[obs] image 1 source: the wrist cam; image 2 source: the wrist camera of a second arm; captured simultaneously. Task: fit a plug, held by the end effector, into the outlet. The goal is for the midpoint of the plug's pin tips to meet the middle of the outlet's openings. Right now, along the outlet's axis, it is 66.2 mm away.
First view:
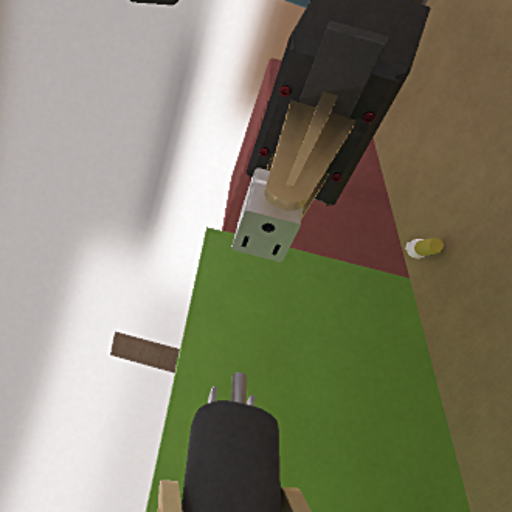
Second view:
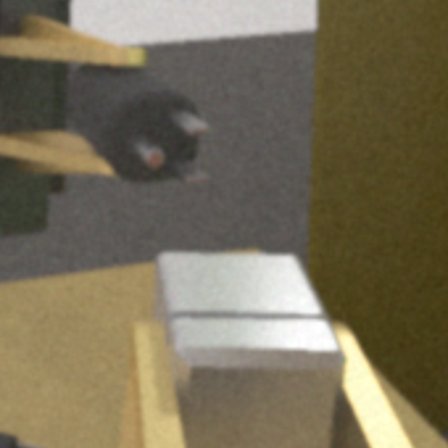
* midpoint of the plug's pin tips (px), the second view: [177, 157]
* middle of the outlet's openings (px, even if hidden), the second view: [224, 310]
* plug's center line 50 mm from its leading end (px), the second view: [114, 105]
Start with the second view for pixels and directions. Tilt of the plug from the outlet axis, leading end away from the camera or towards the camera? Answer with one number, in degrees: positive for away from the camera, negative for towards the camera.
0
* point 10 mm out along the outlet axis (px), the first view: [259, 256]
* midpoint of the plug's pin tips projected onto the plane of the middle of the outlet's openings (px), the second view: [228, 318]
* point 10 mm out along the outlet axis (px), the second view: [214, 278]
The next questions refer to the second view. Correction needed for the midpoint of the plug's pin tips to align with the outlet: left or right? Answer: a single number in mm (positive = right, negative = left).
-0.3
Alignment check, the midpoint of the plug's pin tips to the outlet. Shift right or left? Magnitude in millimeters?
left, 0.3 mm
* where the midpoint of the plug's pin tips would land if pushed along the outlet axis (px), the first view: [267, 239]
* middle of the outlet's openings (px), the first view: [264, 237]
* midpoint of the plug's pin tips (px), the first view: [235, 386]
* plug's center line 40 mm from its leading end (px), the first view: [229, 501]
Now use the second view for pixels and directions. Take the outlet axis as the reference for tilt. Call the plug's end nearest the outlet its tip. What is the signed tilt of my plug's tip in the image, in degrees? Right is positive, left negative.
16°
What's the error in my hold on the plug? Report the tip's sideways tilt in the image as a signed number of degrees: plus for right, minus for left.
16°
